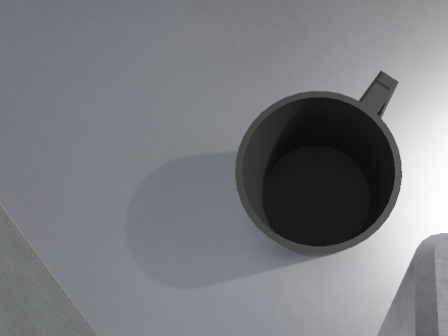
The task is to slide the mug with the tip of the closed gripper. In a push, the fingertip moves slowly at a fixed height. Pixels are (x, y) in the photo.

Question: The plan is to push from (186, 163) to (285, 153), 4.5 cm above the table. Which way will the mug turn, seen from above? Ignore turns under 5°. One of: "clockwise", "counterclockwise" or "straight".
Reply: clockwise
